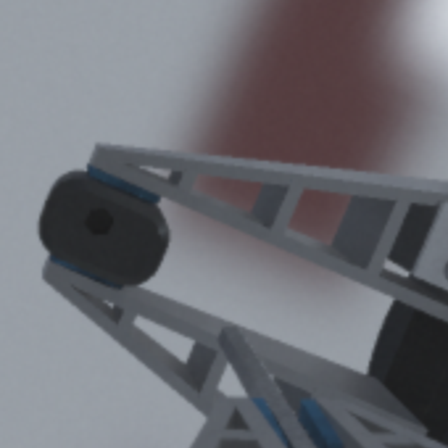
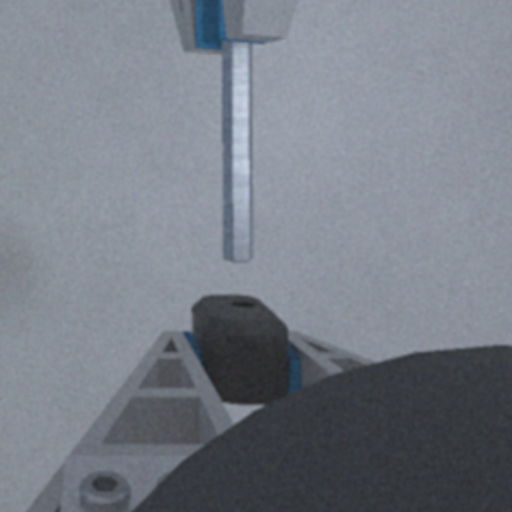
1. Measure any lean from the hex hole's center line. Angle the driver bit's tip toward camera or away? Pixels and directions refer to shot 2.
toward
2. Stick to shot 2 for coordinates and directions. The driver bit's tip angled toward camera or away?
away
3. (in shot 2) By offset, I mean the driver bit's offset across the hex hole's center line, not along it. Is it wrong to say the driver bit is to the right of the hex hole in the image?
Yes
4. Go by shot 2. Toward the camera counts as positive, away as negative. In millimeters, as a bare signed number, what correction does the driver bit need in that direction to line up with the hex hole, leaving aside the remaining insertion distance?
-32.0
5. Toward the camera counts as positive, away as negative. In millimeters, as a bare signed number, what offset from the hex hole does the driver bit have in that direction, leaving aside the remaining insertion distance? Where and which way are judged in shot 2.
32.0
